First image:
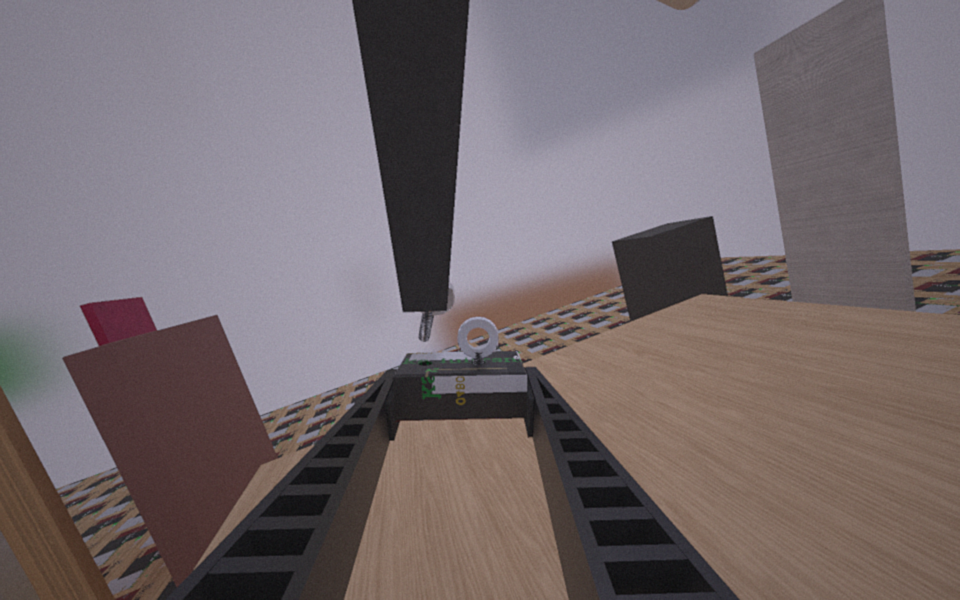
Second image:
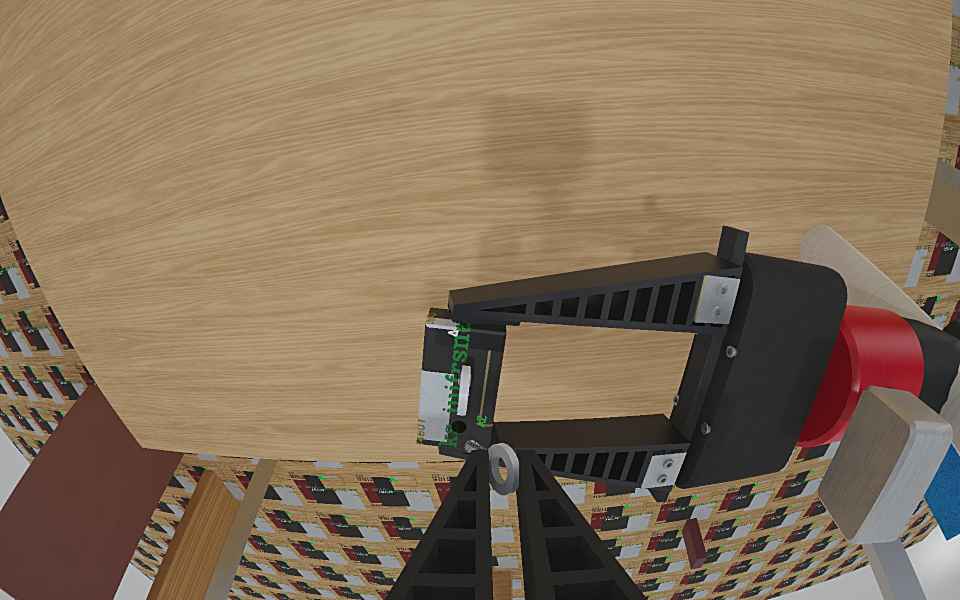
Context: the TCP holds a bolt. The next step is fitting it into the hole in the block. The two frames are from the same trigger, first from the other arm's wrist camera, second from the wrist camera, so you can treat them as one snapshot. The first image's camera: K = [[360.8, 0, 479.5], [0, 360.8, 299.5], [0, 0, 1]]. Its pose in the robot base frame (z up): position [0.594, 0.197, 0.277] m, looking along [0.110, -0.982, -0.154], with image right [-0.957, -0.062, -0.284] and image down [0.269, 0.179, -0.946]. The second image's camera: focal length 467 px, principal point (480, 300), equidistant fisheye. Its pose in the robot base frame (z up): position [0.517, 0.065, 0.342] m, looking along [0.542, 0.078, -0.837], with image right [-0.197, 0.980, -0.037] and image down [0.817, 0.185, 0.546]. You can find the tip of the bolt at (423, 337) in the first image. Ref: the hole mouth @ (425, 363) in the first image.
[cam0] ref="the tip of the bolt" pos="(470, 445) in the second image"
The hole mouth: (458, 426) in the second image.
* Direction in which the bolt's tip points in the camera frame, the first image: [-0.22, 0.77, 0.60]
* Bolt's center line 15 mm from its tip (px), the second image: (495, 464)

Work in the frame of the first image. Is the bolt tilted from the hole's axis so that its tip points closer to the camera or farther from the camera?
Farther

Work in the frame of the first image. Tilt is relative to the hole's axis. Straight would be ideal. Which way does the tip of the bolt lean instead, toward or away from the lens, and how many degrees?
Away from the lens, 31°

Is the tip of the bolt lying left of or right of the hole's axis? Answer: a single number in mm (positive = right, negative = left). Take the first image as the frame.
-0.3

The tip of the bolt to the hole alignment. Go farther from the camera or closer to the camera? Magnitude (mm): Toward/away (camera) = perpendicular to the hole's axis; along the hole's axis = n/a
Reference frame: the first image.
3.8 mm farther

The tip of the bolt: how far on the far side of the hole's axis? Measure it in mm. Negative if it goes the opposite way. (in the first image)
-3.8
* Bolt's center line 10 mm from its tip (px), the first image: (427, 316)
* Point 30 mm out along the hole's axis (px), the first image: (422, 278)
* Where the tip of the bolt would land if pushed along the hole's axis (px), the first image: (425, 367)
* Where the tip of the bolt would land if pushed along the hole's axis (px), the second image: (470, 427)
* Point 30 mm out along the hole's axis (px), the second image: (454, 486)
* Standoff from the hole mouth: 10.3 mm
